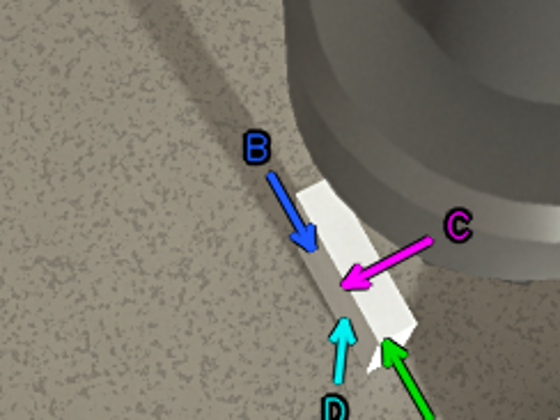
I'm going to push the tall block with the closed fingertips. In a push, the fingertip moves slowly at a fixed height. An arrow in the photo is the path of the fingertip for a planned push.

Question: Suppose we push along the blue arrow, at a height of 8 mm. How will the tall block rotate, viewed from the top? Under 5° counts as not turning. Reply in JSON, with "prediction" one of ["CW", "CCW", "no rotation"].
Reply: {"prediction": "no rotation"}
